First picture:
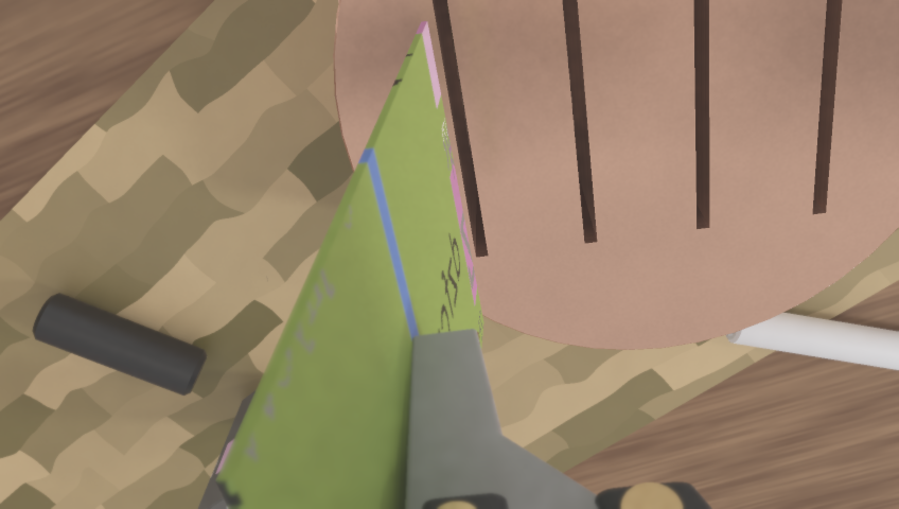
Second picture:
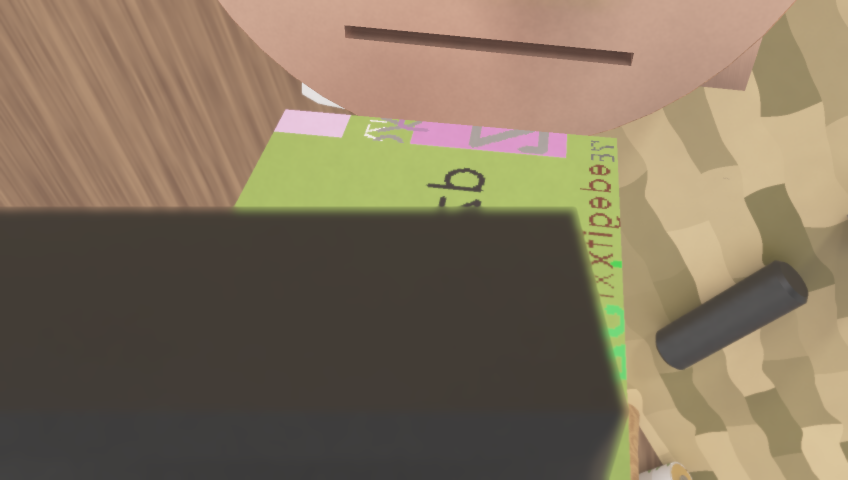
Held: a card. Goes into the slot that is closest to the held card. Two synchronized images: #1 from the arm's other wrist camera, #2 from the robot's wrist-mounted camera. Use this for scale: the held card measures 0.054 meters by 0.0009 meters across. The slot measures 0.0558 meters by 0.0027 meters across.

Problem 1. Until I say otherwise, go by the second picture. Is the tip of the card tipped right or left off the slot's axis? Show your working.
Tip at (446, 125)
10 mm back along its center line: (437, 162)
If it were straight, that would be at (435, 159)
The difference has a component of 3.2 px right
At about 6.57 px/mm, that's 3.2 / 6.57 = 0.5 mm
Its back end leans asin(0.5 / 10) = 3° that way, so its tip points left
=> left
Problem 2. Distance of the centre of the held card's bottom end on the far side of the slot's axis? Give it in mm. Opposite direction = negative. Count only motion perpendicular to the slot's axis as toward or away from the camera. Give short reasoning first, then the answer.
The second picture: tip at (446, 125), slot at (484, 45)
The first picture: tip at (456, 187), slot at (461, 134)
Let g be the gap along the axis, d the offset away from the second picture's camera, and s the offset to the right in the second picture
s ≈ -2.0 mm
In the second picture it looks 13.7 mm out along the axis: 0.44 g + 0.9 d + 0.01 s = 13.7
In the first picture it looks -0.5 mm across the axis (right is positive): -1.0 d - 0.03 s = -0.5
Solving: g = 30.0 mm, d = 0.6 mm
=> 0.6
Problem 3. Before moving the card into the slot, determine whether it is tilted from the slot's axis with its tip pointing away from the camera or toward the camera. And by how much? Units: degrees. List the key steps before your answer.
If it were straight, the card would be seen about 33° from end-on
It's seen about 36° from end-on
Its back end leans 36 - 33 = 3° away from the camera, so its tip points toward the camera
=> toward, 3 deg
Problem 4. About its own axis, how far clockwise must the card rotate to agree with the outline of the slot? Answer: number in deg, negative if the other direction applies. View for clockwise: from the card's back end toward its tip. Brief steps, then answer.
Across its tip, its midline runs from (294, 111) to (607, 139)
Matched to the slot, that would run from (294, 110) to (607, 140)
So it's rolled about 0°
=> 0
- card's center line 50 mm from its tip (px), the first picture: (417, 398)
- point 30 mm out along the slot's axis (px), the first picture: (458, 199)
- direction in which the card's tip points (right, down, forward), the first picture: [0.09, -0.52, 0.85]
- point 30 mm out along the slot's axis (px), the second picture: (459, 126)
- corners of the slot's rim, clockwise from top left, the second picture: (344, 25), (634, 52), (631, 66), (345, 37)
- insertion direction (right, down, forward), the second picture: [0.20, -0.64, 0.75]
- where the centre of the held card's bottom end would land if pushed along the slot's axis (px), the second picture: (473, 44)
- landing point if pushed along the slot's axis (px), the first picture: (460, 124)
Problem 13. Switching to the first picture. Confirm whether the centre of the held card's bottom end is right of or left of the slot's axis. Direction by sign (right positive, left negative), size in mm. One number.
-0.5
